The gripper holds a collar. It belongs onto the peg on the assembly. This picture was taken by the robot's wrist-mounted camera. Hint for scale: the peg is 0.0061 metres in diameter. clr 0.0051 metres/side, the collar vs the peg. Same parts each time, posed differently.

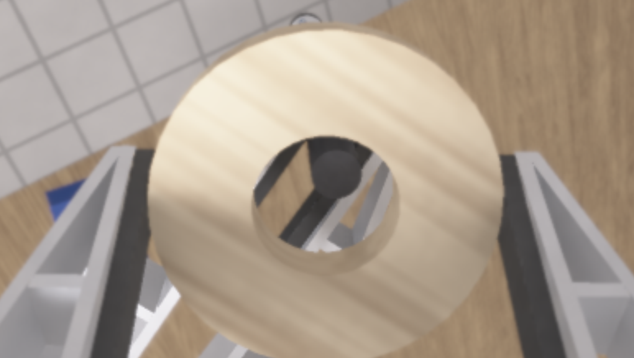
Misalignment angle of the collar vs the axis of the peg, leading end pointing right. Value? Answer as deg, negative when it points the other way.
0.2

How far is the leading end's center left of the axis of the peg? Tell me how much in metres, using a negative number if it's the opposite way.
0.002

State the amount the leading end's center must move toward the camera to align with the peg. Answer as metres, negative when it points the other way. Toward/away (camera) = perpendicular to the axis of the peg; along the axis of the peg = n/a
0.000
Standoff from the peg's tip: 0.003 m

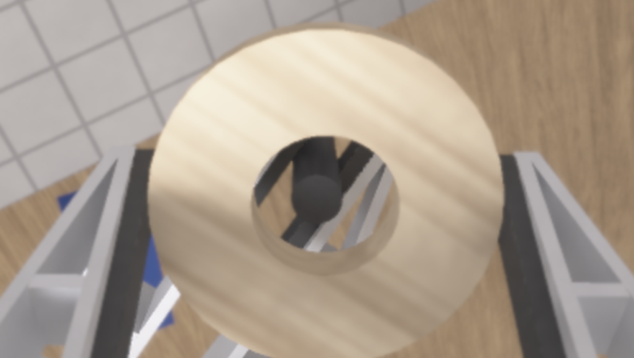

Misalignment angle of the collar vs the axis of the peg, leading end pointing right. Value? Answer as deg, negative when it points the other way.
0.1

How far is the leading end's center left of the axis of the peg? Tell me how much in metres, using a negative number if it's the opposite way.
-0.001

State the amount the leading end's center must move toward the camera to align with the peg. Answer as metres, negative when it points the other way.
-0.002
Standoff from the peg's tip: 0.001 m

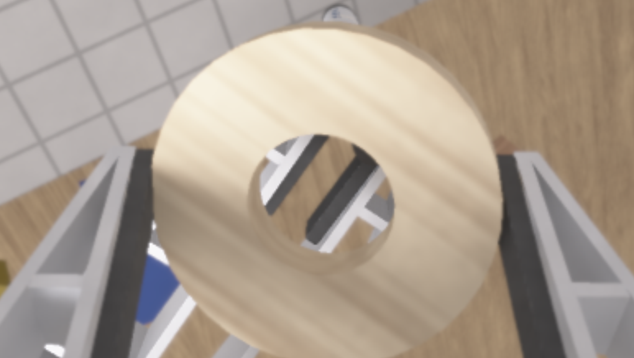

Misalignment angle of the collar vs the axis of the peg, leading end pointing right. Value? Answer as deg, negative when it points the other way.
9.6

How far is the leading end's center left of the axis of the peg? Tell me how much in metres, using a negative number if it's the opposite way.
0.007

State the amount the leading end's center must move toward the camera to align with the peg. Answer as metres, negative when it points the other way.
0.001
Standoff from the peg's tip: 0.012 m

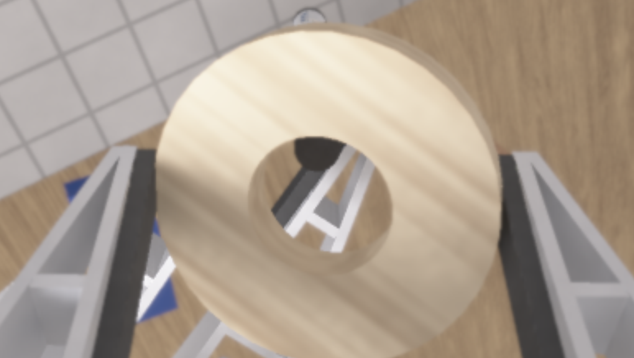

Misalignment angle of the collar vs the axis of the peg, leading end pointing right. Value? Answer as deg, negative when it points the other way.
13.9

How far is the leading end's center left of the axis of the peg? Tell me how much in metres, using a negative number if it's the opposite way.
-0.001

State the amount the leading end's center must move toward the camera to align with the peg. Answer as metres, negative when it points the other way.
0.001
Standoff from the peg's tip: 0.012 m
